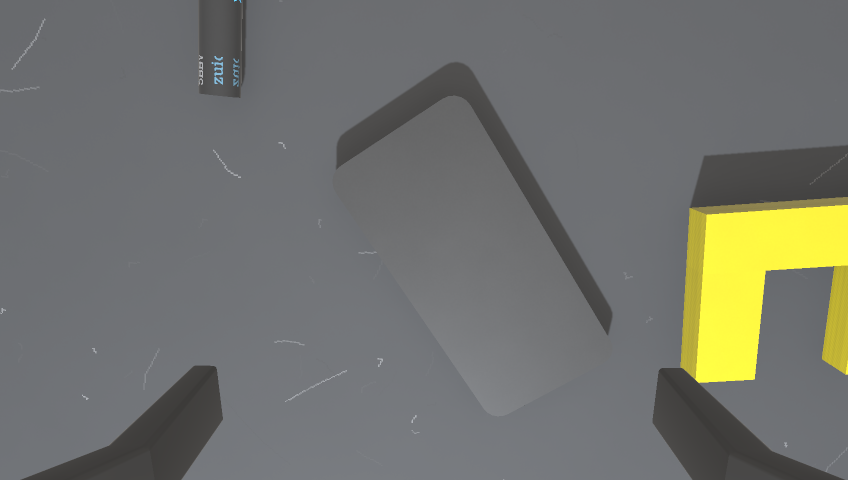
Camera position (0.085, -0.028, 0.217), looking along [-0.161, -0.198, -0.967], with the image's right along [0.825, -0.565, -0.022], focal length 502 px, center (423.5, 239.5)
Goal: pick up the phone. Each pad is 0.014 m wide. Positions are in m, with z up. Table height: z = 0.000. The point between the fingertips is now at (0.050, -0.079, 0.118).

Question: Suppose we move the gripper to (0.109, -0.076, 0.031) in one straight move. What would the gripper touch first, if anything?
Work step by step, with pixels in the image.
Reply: Path of the gripper's tip: (435, 395) to (561, 180)
Height above the table: 0.118 m to 0.031 m
Nothing is in the way.
Answer: Nothing
